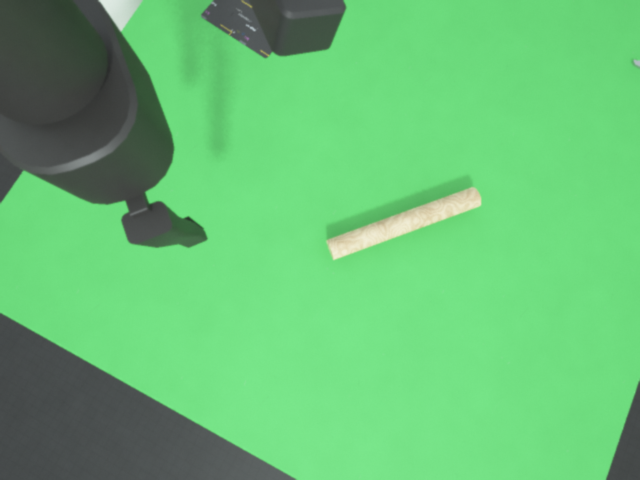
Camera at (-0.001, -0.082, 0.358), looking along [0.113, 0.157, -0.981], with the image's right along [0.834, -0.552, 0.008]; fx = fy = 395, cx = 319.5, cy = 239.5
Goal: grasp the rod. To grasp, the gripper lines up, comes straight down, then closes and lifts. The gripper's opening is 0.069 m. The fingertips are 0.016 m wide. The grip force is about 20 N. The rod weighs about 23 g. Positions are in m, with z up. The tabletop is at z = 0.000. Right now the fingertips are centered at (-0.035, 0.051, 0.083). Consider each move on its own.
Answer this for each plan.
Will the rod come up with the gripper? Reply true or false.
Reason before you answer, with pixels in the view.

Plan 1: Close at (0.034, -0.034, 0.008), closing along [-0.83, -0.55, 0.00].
Open fingertips: (305, 286) and (334, 216)
Their height above the table: 0.008 m
Way in: clear.
The fingers overlap it by 0.010 m from their tips.
They only catch its edge, so the first finger pushes it aside.
Answer: false

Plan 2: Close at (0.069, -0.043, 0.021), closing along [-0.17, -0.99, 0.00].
Open fingertips: (343, 200) and (376, 271)
Their height above the table: 0.021 m
Way in: clear.
Between the pads: nothing. They close 0.003 m short of it.
Answer: false

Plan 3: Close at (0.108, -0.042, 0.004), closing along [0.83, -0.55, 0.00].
Open fingertips: (354, 214) and (428, 214)
Their height above the table: 0.004 m
Way in: a finger hits the rod at (433, 210).
Answer: false

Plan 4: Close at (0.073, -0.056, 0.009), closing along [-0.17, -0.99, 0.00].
Open fingertips: (353, 212) and (385, 282)
Their height above the table: 0.009 m
Way in: clear.
The fingers overlap it by 0.010 m from their tips.
Width at the pads: 0.018 m
Once gripped, the pads press on it head-on.
Weight: about 23 g
Center of mass: (403, 223), 0.038 m horizontally from the middle of where it's gripped
The pads can hold that.
Answer: true

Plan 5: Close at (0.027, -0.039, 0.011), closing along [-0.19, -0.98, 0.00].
Open fingertips: (301, 223) and (331, 294)
Their height above the table: 0.011 m
Way in: clear.
Between the pads: nothing. They close 0.006 m to the side of it.
Answer: false

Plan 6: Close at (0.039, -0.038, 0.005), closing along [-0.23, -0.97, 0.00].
Open fingertips: (314, 217) and (340, 287)
Their height above the table: 0.005 m
Way in: clear.
The fingers overlap it by 0.014 m from their tips.
Width at the pads: 0.018 m
Once gripped, the pads press on it head-on.
Weight: about 23 g
Center of mass: (403, 223), 0.070 m horizontally from the middle of where it's gripped
The pads can hold that.
Answer: true

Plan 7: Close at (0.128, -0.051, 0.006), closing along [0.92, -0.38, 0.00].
Open fingertips: (378, 218) and (450, 204)
Their height above the table: 0.006 m
Way in: a finger hits the rod at (456, 202).
Answer: false
